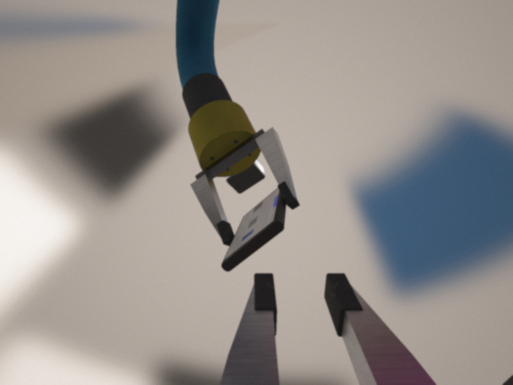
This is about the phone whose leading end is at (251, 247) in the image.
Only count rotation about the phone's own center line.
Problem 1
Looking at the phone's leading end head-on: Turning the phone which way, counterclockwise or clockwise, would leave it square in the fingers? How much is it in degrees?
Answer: clockwise, 8°

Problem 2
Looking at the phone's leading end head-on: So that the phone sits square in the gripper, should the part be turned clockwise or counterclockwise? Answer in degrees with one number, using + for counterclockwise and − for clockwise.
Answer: -8
